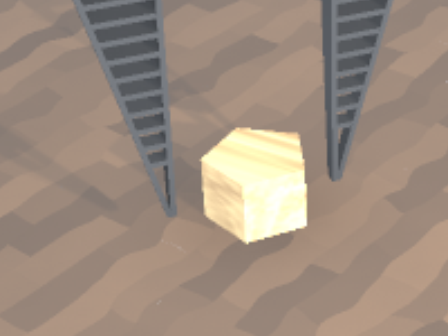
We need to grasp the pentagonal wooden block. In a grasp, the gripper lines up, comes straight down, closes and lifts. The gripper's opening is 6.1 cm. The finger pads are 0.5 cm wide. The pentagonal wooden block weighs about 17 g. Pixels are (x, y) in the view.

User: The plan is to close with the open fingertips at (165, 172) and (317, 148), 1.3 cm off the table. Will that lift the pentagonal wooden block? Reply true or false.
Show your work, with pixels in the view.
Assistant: Way in: clear.
The fingers overlap it by 1.3 cm from their tips.
They only catch its edge, so the first finger pushes it aside.
Answer: false
